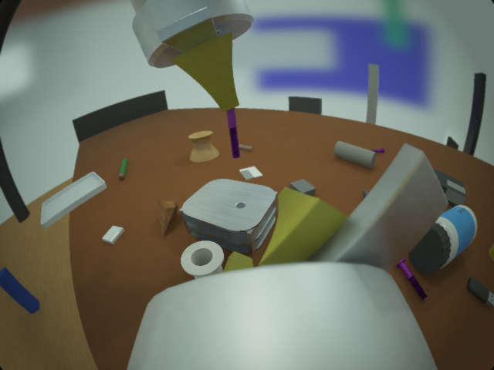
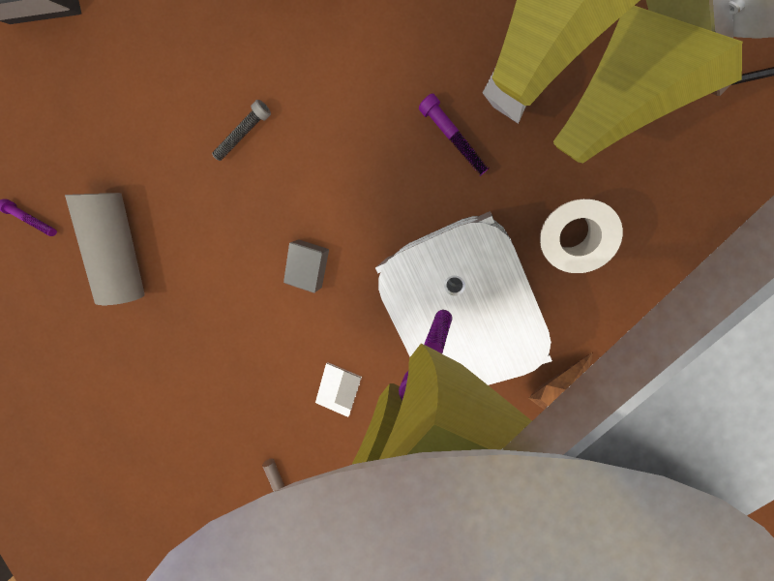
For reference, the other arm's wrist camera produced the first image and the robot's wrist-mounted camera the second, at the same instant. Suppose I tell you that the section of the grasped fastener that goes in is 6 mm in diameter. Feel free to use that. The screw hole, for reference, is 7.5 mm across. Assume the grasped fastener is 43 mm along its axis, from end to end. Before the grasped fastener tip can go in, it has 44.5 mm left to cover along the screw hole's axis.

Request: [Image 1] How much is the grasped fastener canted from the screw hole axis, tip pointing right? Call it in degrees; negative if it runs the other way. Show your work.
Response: Tip at [236, 157]
30 mm back along its center line: [231, 116]
If it were straight, that would be at [231, 117]
The difference has a component of 0.1 px left
At about 1.46 px/mm, that's 0.1 / 1.46 = 0.1 mm
Its tail end leans asin(0.1 / 30) = 0° that way
Answer: 0
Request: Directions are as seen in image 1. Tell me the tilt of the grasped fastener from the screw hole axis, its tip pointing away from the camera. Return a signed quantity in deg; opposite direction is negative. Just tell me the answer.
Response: -6
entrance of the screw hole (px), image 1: [240, 204]
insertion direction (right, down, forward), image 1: [0.09, 0.85, 0.51]
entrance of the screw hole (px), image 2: [454, 285]
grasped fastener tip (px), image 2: [443, 317]
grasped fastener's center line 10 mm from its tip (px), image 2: [439, 330]
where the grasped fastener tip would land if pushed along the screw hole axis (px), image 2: [453, 281]
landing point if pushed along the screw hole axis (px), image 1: [242, 205]
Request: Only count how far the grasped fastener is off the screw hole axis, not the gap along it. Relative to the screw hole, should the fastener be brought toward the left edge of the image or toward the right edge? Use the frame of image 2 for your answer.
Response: It should be brought toward the right edge.
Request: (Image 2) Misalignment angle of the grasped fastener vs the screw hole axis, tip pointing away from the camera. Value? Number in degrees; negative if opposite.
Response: -5
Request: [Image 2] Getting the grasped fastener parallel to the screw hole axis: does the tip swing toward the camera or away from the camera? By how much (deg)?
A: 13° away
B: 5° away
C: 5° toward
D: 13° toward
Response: B
